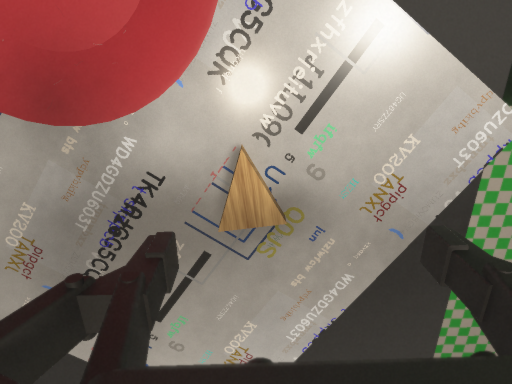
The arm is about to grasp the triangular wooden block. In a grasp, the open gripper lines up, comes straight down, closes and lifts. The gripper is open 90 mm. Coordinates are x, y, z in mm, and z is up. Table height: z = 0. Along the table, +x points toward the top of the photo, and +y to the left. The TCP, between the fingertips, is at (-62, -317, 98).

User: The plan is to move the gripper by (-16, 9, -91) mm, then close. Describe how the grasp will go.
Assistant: It's held firmly, and lifts cleanly.

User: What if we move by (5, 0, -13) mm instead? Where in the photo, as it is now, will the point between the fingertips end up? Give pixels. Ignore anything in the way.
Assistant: (296, 219)

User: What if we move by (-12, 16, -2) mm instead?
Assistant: (257, 272)

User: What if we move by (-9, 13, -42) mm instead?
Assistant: (261, 217)

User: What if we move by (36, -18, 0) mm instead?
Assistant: (361, 152)

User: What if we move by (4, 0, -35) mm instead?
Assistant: (289, 198)

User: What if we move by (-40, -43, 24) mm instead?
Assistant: (428, 382)
